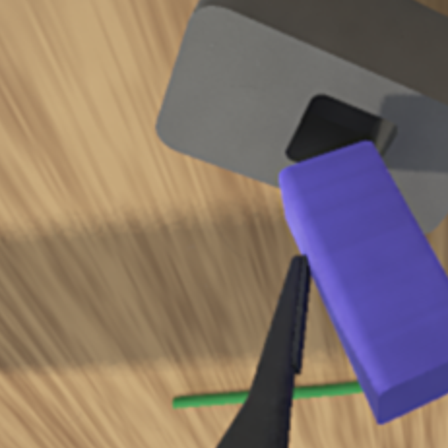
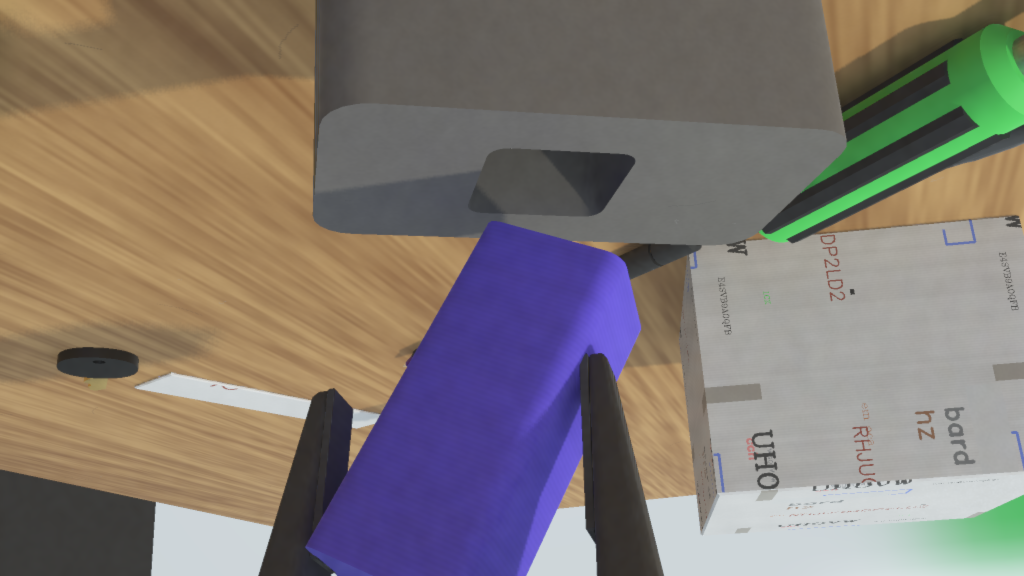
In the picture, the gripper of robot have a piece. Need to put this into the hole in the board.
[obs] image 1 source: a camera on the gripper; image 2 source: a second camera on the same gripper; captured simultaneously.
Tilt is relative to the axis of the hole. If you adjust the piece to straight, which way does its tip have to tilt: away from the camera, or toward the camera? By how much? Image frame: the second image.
Toward the camera, 9 degrees
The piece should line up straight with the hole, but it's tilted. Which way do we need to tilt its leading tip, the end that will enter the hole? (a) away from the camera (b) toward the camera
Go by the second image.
b
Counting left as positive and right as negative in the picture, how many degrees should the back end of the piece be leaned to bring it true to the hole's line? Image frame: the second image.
-28°
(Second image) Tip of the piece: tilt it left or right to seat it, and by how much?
Left by 28°
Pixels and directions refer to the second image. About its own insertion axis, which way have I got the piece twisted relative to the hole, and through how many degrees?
Counterclockwise, through 27 degrees.
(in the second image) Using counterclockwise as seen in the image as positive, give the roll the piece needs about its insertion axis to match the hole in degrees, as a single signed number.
-27
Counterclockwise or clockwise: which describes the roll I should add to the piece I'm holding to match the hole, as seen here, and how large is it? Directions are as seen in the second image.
Clockwise, 27°.
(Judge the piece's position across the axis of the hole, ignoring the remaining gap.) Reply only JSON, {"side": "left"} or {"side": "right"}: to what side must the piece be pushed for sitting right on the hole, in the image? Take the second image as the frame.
{"side": "left"}
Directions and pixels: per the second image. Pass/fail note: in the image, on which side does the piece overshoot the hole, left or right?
Right
